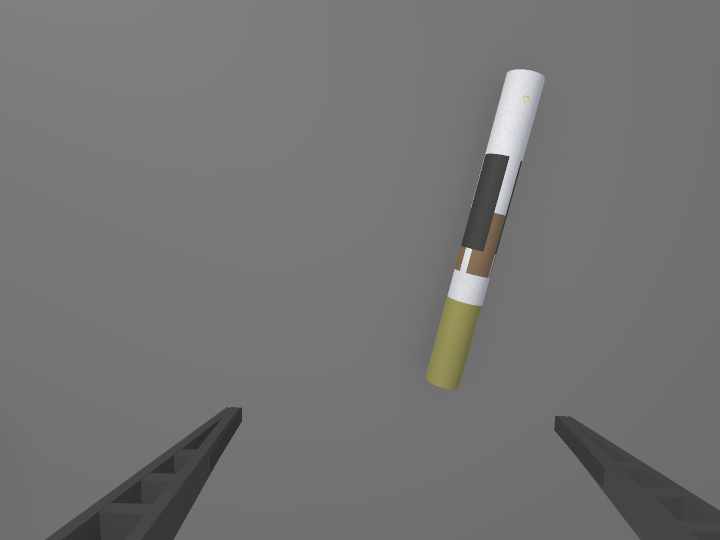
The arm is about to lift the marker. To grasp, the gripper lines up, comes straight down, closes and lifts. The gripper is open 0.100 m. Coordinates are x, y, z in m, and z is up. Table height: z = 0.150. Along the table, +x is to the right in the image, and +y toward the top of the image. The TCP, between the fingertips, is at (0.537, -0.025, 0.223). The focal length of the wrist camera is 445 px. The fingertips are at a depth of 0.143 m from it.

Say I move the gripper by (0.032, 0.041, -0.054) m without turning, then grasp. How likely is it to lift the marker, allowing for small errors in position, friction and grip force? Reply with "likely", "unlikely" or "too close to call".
unlikely

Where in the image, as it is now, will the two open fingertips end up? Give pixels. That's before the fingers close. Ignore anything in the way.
(348, 267) and (583, 272)

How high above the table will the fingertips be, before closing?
0.019 m

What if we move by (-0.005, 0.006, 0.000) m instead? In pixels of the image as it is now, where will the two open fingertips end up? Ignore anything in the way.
(225, 396) and (539, 405)

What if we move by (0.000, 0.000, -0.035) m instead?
(267, 374) and (517, 381)

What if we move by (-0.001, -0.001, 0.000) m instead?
(240, 417) and (552, 426)

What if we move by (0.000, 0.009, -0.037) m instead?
(267, 352) and (517, 358)

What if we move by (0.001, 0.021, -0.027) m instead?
(264, 328) and (532, 334)

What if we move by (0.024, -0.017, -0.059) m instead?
(332, 391) and (552, 397)

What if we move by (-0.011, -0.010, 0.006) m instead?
(202, 453) and (523, 462)

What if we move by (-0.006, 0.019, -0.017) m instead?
(236, 342) and (519, 349)
